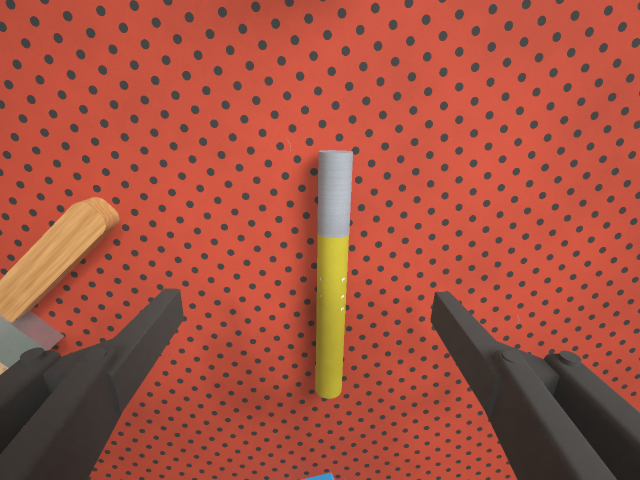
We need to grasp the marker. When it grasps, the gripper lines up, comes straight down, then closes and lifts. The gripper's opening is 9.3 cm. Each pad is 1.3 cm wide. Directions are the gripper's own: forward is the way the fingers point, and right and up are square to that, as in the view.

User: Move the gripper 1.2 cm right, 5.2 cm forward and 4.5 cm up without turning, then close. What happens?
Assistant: It's held firmly, and lifts cleanly.

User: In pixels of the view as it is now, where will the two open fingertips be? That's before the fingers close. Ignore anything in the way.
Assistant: [238, 163] and [433, 167]

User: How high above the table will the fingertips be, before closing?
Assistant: 0.8 cm

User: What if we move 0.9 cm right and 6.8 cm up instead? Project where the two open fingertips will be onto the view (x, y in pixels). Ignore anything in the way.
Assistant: [185, 105] and [490, 114]

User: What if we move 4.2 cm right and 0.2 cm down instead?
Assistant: [295, 309] and [538, 311]

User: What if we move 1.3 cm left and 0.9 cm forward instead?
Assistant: [157, 292] and [393, 294]

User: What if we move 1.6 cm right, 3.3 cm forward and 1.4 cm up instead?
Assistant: [241, 239] and [445, 242]

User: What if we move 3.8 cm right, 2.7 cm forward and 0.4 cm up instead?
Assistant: [289, 265] and [495, 268]

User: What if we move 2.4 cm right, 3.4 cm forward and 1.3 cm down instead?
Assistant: [262, 291] and [454, 293]

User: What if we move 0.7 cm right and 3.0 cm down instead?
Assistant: [208, 369] and [438, 370]

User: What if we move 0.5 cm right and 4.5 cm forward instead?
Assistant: [225, 257] and [411, 260]
